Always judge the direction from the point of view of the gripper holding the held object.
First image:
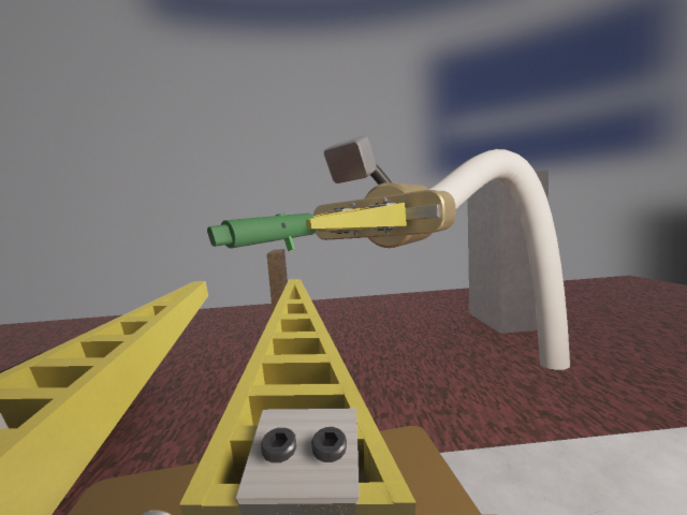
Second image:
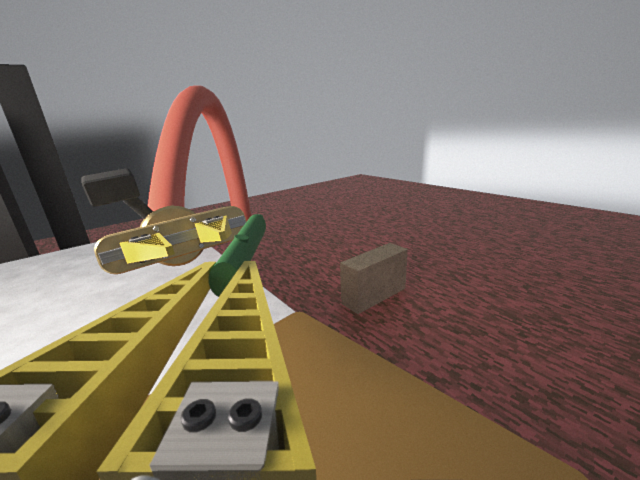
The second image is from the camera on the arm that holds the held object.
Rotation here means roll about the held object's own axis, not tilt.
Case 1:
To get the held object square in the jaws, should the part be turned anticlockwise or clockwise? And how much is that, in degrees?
13° anticlockwise
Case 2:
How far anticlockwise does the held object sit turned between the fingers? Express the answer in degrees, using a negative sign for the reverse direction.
-13
